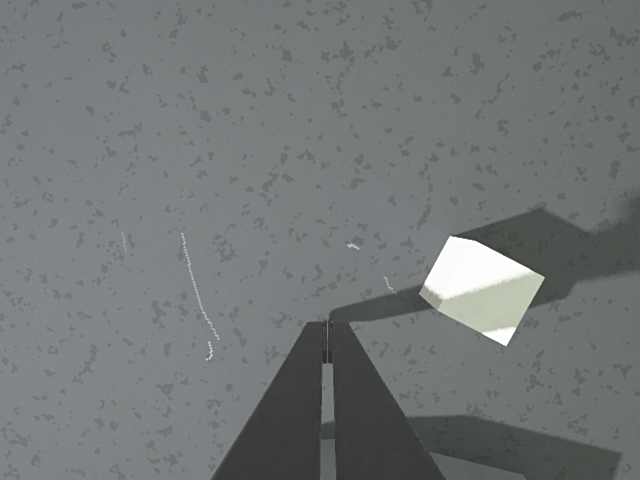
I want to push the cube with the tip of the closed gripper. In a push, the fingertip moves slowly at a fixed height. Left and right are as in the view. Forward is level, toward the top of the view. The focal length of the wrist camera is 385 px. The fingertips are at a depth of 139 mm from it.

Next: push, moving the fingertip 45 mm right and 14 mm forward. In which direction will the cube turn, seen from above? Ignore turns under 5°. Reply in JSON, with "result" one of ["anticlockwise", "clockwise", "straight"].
{"result": "straight"}
